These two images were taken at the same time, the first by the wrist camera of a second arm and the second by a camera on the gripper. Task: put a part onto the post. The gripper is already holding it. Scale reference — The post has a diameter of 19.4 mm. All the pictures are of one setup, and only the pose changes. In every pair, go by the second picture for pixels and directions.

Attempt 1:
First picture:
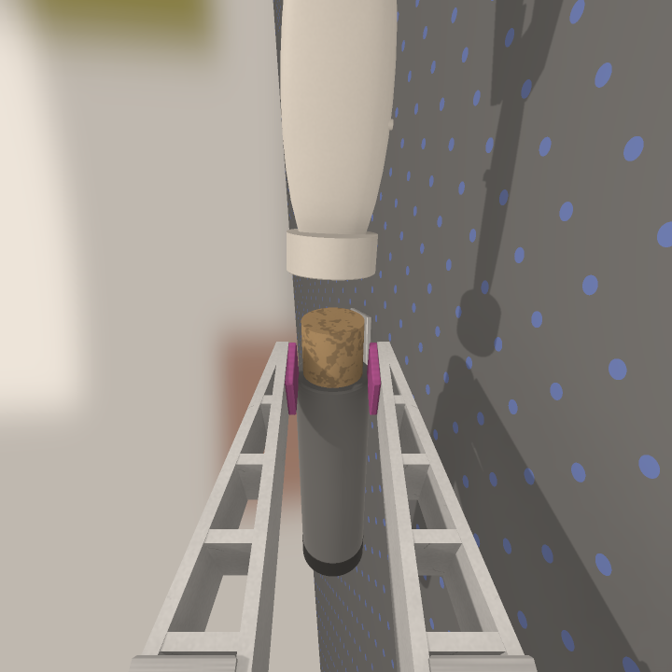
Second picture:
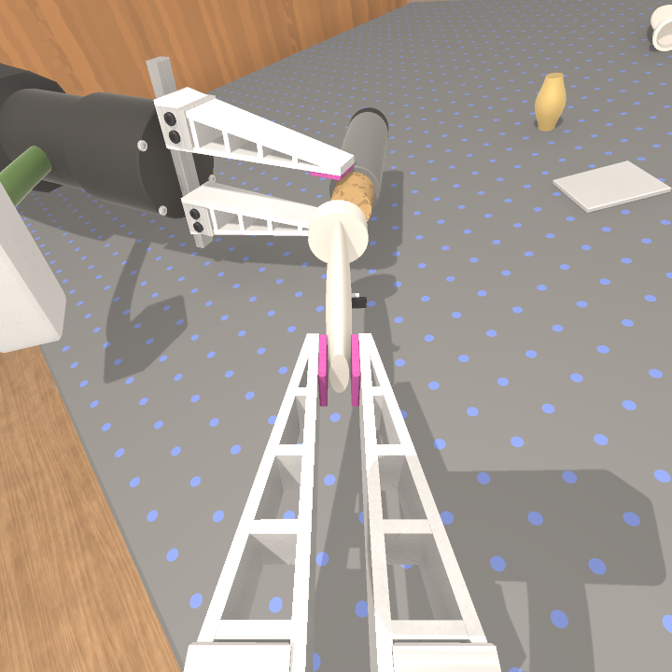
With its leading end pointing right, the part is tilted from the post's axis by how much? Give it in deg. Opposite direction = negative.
-8
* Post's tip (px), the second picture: (350, 209)
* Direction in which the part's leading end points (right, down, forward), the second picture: [0.00, -0.73, 0.69]
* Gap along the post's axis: 16.8 mm

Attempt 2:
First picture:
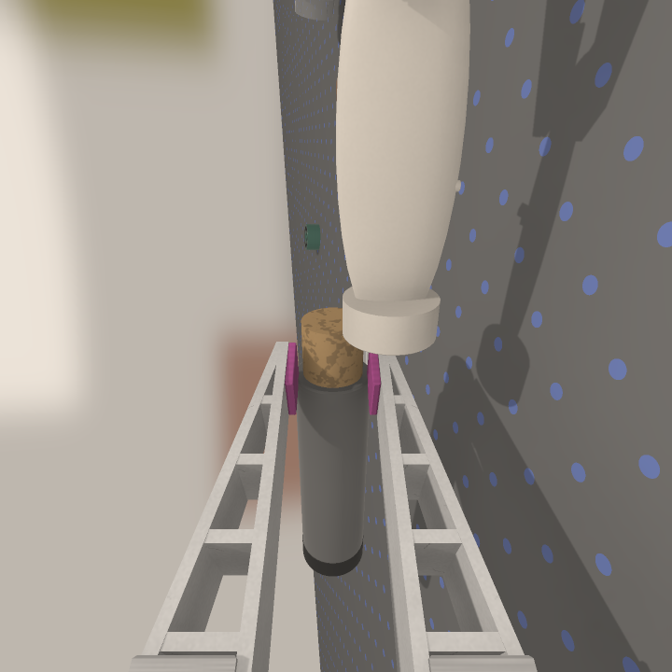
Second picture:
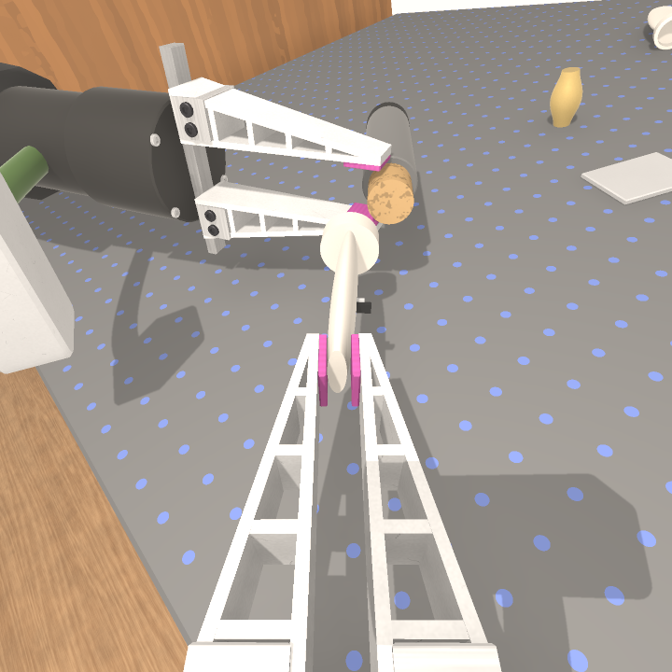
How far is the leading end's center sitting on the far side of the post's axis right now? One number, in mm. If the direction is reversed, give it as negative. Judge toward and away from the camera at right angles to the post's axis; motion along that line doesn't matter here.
14.8
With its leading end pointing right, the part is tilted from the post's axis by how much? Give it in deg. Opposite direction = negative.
0
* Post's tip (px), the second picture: (390, 202)
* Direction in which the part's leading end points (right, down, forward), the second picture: [0.08, -0.67, 0.74]
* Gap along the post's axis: 3.8 mm

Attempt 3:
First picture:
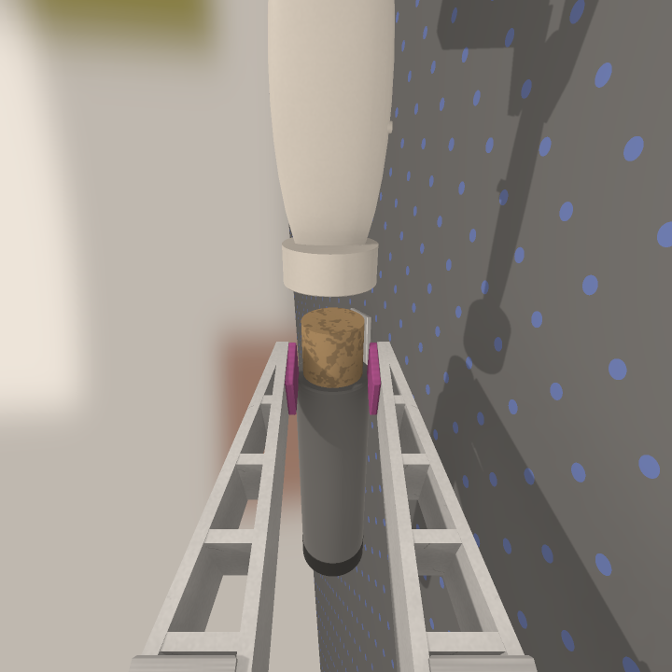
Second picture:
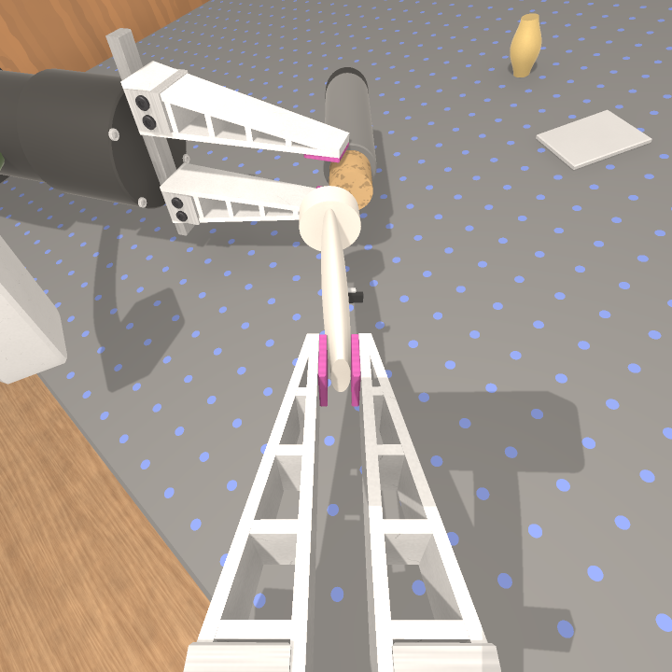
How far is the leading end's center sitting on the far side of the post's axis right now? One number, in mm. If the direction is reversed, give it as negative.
-0.9
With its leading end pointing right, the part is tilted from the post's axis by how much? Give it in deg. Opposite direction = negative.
-3
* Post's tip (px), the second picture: (351, 192)
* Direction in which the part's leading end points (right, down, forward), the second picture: [-0.05, -0.79, 0.61]
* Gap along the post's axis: 15.7 mm

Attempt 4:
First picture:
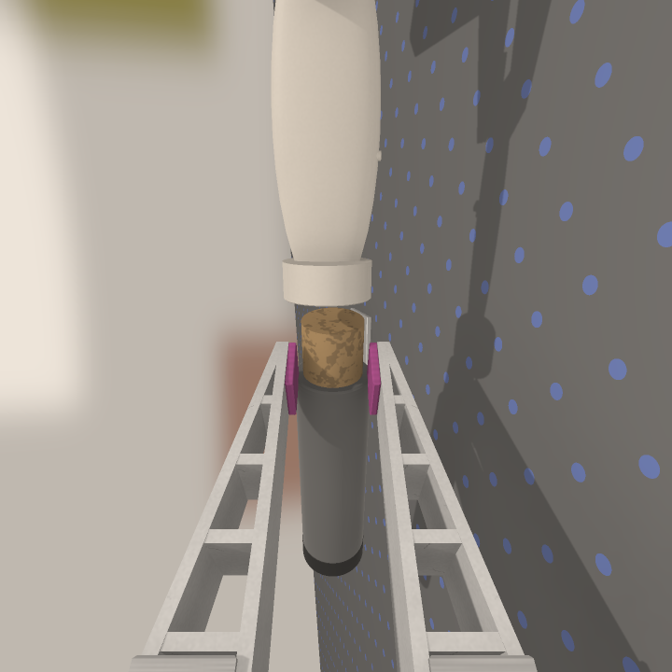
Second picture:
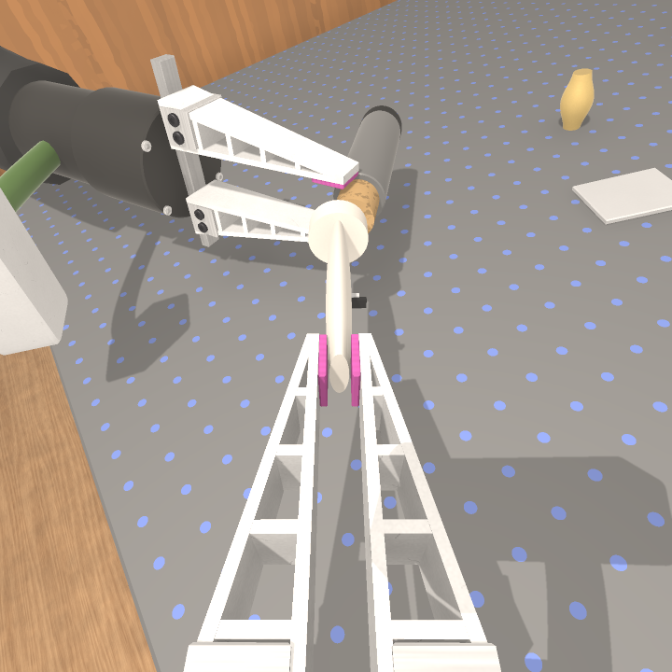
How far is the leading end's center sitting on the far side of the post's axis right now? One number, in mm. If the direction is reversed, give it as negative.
-0.2
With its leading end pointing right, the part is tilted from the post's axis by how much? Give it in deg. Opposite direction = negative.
-11
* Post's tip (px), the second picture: (352, 219)
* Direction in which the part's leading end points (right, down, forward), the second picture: [0.00, -0.73, 0.69]
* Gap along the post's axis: 9.4 mm
